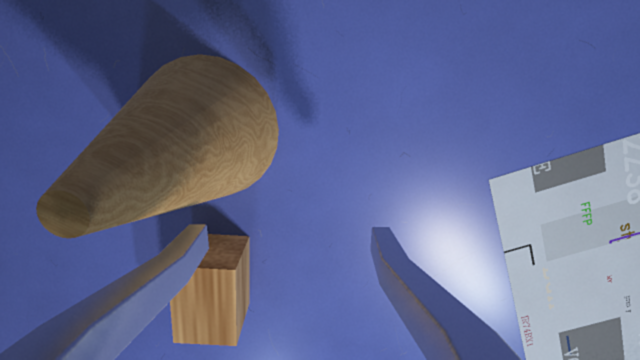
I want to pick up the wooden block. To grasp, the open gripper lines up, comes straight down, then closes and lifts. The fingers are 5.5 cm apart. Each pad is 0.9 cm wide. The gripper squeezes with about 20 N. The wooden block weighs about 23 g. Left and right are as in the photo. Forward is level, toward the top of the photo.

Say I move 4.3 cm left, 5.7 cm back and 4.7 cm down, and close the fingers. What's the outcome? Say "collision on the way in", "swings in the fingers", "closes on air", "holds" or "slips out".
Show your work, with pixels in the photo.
Open fingertips: (163, 293) and (270, 295)
Their height above the table: 1.1 cm
Way in: clear.
The fingers overlap it by 2.1 cm from their tips.
Width at the pads: 2.9 cm
Once gripped, the pads press on it head-on.
Weight: about 23 g
Center of mass: (213, 286), 0.8 cm horizontally from the middle of where it's gripped
The pads can hold that.
Answer: holds
